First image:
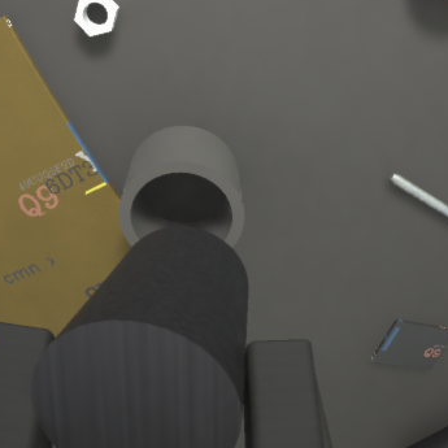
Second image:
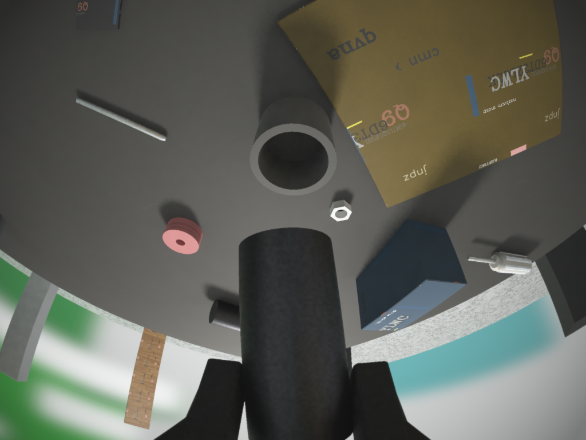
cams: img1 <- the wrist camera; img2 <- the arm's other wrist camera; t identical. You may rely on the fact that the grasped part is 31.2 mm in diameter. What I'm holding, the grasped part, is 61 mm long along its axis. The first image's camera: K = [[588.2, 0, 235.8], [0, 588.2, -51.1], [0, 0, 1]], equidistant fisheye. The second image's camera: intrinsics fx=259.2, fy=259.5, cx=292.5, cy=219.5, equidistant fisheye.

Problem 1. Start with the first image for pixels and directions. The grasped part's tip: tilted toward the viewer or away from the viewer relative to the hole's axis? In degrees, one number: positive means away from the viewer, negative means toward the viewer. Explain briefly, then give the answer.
Tip at [183, 286]
50 mm back along its center line: [145, 380]
If it were straight, that would be at [178, 440]
The difference has a component of 49.1 px toward the viewer
At about 3.74 px/mm, that's 49.1 / 3.74 = 13.1 mm
Its rear end leans asin(13.1 / 50) = 15° that way, so its tip points away from the viewer
So: 15

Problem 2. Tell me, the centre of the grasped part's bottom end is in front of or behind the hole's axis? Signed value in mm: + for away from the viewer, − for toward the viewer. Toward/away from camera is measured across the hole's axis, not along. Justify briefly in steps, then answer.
The first image: tip at [183, 286], hole at [181, 217]
The second image: tip at [285, 248], hole at [293, 162]
Let g be the gap along the axis, d the offset away from the first image's camera, and s the offset to the right in the first image
s ≈ 1.4 mm
In the first image it looks 17.2 mm out along the axis: 0.47 g + 0.88 d - 0.01 s = 17.2
In the second image it looks 28.1 mm out along the axis: 0.57 g - 0.82 d + 0.02 s = 28.1
Solving: g = 43.8 mm, d = -3.8 mm
So: -3.8

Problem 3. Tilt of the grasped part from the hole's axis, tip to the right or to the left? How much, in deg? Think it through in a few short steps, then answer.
Tip at [183, 286]
50 mm back along its center line: [145, 380]
If it were straight, that would be at [178, 440]
The difference has a component of 34.0 px to the left
At about 6.13 px/mm, that's 34.0 / 6.13 = 5.5 mm
Its rear end leans asin(5.5 / 50) = 6° that way, so its tip points to the right
So: right, 6°
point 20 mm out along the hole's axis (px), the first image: [179, 250]
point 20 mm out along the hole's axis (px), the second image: [291, 192]
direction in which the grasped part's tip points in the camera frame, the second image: [-0.08, -0.88, 0.46]
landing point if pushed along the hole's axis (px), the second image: [289, 170]
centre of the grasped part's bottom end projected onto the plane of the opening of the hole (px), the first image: [186, 206]

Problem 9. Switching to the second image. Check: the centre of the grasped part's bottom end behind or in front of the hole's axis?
behind

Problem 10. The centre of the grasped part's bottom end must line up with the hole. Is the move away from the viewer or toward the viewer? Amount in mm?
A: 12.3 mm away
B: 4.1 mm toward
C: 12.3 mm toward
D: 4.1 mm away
B
